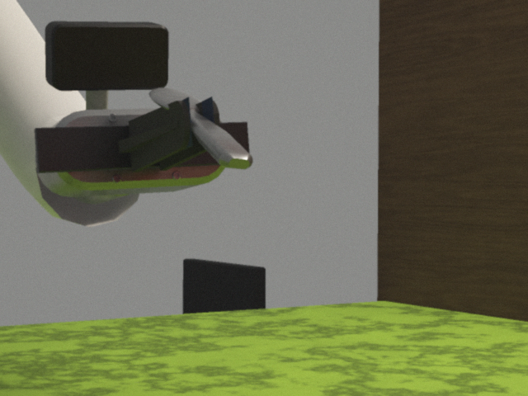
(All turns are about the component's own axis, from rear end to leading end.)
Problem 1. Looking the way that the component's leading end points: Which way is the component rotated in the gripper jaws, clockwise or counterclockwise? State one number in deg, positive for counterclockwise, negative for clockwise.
+8.0

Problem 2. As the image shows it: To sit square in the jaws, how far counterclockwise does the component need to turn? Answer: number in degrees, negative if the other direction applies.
+8.0
